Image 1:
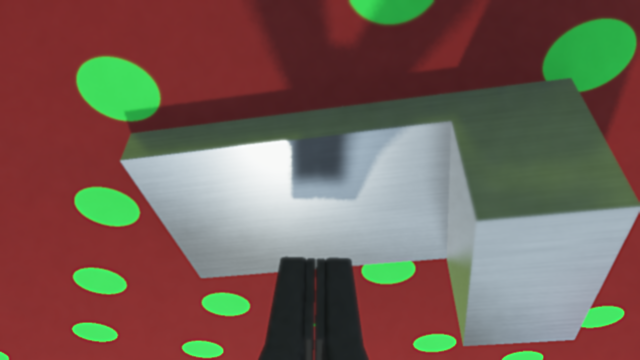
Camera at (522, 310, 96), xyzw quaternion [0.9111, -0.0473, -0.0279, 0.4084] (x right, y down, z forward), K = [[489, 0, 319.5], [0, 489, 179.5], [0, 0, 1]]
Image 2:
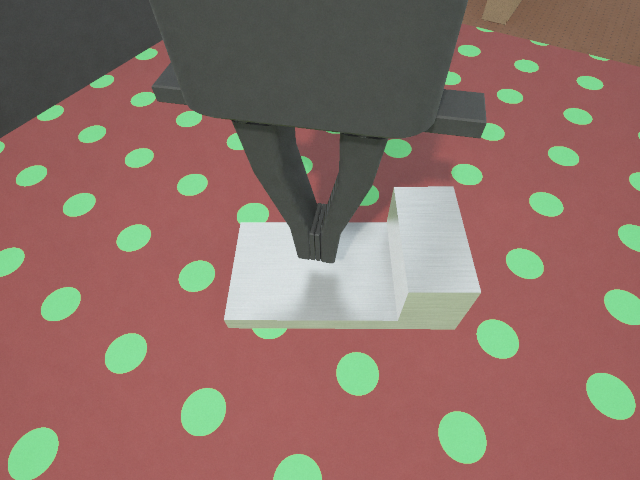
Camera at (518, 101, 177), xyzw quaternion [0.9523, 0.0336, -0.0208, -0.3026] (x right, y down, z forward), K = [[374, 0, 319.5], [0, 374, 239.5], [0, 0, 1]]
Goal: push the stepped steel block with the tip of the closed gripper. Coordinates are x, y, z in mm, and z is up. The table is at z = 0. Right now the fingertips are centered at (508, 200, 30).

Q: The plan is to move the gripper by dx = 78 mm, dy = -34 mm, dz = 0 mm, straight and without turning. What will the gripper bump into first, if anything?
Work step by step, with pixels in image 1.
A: Path of the gripper's tip: (315, 276) to (589, 323)
Height above the table: 30 mm to 30 mm
After 30 mm, a finger hits the stepped steel block at (467, 311).
Answer: The stepped steel block

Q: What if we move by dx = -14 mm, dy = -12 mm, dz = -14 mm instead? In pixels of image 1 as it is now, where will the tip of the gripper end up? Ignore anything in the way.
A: (273, 256)

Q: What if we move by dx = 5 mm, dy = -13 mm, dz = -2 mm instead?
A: (338, 292)

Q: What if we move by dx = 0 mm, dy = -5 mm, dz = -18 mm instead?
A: (318, 229)

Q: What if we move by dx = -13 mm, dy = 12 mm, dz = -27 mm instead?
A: (266, 171)

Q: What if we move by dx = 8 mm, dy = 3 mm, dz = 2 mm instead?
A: (345, 273)

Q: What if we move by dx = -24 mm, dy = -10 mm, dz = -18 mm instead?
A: (240, 246)
